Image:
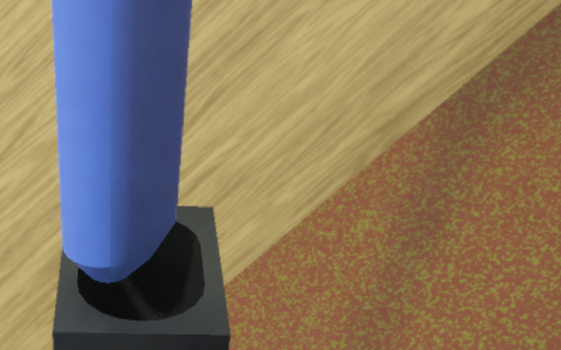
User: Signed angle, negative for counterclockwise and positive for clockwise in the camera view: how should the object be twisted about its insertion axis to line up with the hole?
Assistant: -37°

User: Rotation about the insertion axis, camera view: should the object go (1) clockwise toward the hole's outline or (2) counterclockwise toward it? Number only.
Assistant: 2

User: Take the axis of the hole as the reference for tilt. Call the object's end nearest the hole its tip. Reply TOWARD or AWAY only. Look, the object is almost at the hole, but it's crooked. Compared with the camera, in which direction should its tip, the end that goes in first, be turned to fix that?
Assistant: TOWARD

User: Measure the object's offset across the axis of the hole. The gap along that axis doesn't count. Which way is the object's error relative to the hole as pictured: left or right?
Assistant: Left
